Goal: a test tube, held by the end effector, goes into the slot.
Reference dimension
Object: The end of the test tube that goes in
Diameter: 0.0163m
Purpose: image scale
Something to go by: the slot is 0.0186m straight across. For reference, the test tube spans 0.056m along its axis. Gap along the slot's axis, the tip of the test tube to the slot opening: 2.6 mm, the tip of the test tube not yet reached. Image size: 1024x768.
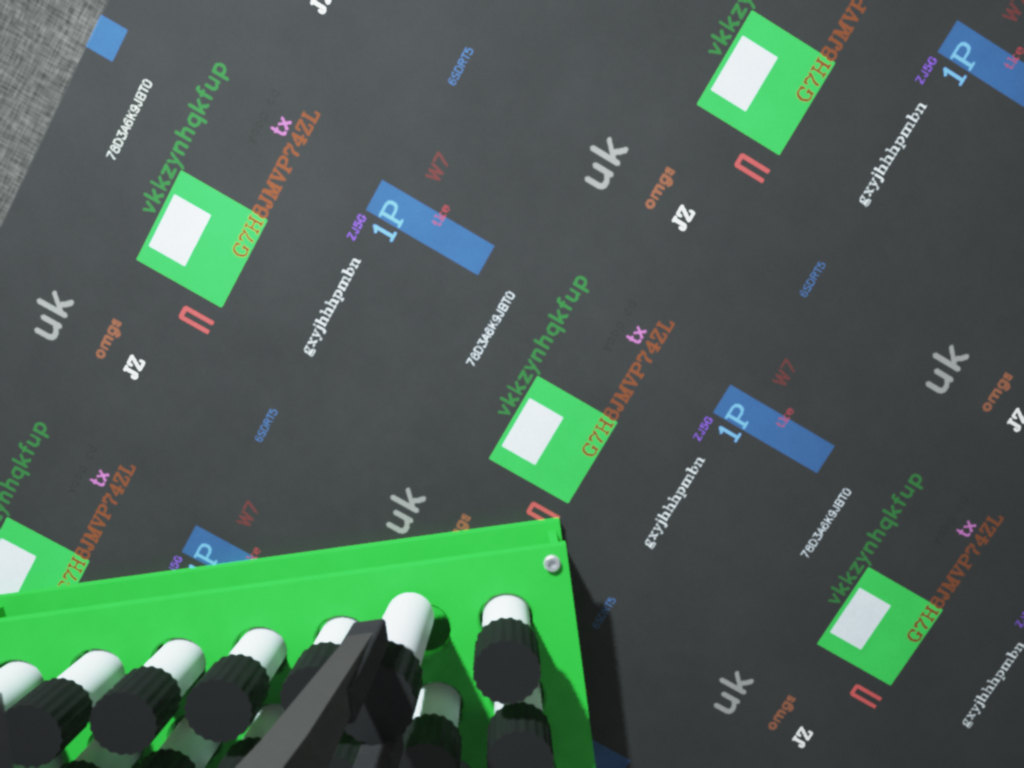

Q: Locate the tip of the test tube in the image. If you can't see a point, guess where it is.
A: (410, 615)

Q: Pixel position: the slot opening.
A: (423, 631)

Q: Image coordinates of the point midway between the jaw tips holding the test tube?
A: (378, 685)

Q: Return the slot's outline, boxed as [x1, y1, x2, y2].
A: [397, 605, 450, 656]

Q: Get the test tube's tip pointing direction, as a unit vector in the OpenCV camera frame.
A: [0.01, -0.02, 1.00]

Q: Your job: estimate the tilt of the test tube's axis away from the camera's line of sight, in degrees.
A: 23

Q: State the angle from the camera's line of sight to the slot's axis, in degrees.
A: 29

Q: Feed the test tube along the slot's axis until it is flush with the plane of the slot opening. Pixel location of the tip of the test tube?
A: (411, 611)

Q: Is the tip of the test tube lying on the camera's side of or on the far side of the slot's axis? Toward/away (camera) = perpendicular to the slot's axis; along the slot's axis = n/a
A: camera's side

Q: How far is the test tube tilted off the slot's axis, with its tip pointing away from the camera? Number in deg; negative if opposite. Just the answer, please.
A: 5

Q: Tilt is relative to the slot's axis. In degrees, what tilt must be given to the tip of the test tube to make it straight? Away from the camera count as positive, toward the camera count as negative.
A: -5°

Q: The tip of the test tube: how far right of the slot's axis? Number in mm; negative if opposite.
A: -6

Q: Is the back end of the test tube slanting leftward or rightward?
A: It slants leftward.

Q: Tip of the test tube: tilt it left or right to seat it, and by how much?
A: Left by 2°
